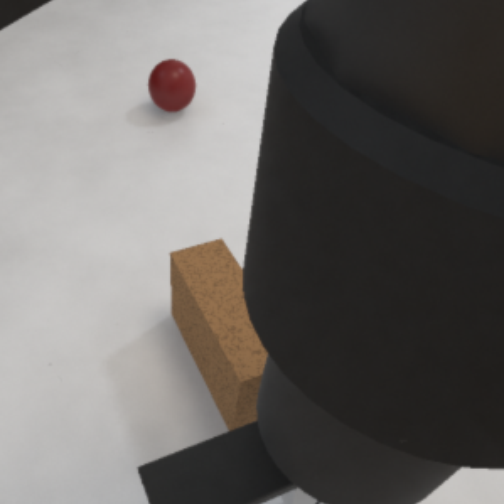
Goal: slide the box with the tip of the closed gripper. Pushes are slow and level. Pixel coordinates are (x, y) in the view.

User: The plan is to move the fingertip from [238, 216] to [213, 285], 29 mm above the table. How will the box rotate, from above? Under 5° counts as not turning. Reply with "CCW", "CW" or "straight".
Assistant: CCW
